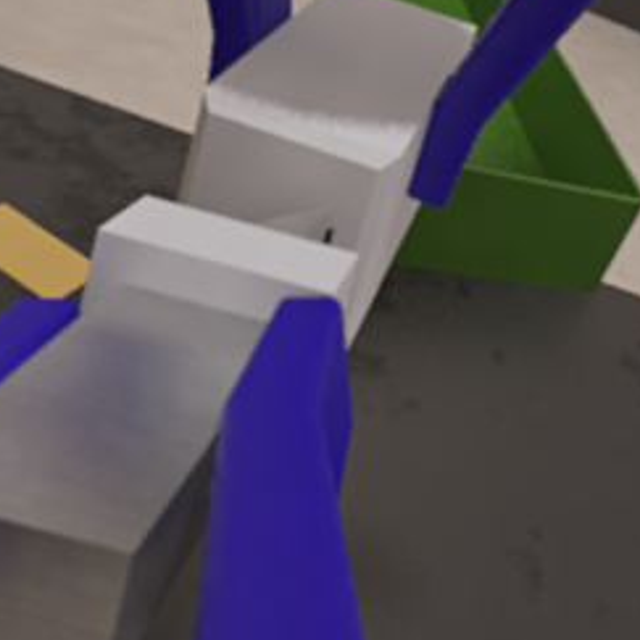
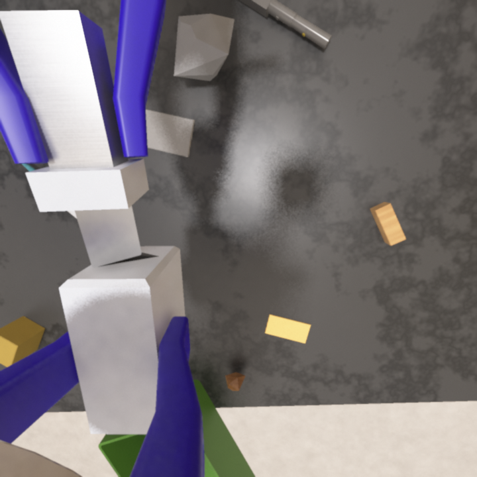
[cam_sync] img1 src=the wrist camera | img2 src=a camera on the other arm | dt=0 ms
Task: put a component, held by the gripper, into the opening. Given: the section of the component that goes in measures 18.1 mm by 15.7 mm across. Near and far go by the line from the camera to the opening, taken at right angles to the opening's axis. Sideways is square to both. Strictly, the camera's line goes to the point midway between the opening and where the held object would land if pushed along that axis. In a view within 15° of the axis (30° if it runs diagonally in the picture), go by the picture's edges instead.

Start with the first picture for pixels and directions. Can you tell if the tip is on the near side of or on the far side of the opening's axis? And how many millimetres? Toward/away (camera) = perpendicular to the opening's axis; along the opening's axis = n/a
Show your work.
The first picture: tip at (286, 248), opening at (273, 278)
The second picture: tip at (116, 256), opening at (128, 256)
Let g be the gap along the axis, d the offset away from the first picture's camera, and s the offset to the right in the first picture
s ≈ -1.0 mm
In the first picture it looks -4.5 mm out along the axis: 0.61 g + 0.8 d = -4.5
In the second picture it looks 0.9 mm out along the axis: 0.95 g + 0.22 d + 0.2 s = 0.9
Solving: g = 3.0 mm, d = -7.9 mm
Answer: 7.9 mm to the near side

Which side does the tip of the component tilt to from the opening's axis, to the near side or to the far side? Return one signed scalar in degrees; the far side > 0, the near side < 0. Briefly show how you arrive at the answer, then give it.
Tip at (286, 248)
50 mm back along its center line: (138, 424)
If it were straight, that would be at (115, 492)
The difference has a component of 63.9 px to the near side
At about 7.71 px/mm, that's 63.9 / 7.71 = 8.3 mm
Its back end leans asin(8.3 / 50) = 10° that way, so its tip points to the far side
Answer: 10
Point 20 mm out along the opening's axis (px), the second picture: (122, 211)
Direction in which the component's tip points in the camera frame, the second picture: [0.02, 0.91, 0.42]
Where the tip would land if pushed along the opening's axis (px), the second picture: (117, 262)
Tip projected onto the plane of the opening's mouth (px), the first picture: (293, 239)

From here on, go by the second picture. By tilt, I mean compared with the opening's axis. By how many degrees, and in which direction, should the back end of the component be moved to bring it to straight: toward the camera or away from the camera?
9°, away from the camera

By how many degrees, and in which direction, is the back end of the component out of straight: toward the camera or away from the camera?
9°, toward the camera

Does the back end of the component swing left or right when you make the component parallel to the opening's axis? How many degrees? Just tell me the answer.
5° right

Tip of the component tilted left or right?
Right
